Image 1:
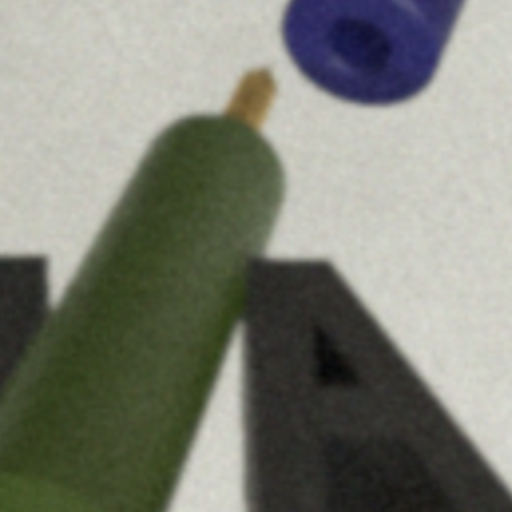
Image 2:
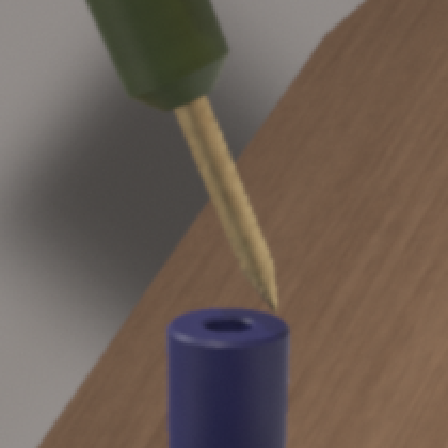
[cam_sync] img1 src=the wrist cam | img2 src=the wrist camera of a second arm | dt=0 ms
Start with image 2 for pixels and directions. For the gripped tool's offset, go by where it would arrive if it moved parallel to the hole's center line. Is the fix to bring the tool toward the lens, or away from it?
Away from the lens, 3.8 mm.

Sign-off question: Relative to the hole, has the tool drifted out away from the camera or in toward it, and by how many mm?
In toward the camera, 3.8 mm

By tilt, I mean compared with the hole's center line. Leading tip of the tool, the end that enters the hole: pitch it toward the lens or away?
Toward the lens

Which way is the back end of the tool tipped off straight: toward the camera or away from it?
The back end is tipped toward the camera.

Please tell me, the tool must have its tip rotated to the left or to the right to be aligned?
To the left.
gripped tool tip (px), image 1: (266, 68)
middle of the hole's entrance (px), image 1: (357, 47)
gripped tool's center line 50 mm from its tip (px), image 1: (81, 460)
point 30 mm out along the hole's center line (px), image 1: (195, 391)
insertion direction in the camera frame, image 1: [0.36, -0.65, 0.67]
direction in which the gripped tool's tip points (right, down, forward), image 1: [0.21, -0.37, 0.91]
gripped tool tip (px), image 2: (275, 311)
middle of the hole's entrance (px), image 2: (228, 323)
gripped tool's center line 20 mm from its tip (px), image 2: (176, 68)
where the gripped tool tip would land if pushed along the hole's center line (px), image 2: (274, 338)
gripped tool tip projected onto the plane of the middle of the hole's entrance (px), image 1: (277, 47)

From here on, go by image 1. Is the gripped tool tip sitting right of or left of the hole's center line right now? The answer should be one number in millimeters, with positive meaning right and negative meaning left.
-4.6
